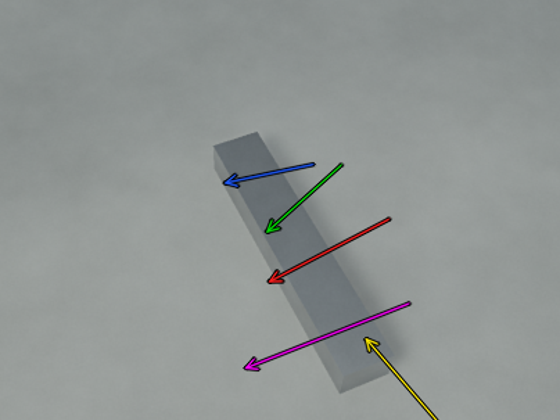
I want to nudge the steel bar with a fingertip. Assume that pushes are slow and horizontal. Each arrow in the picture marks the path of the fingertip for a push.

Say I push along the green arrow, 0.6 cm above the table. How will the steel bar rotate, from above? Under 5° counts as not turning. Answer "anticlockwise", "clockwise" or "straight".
anticlockwise
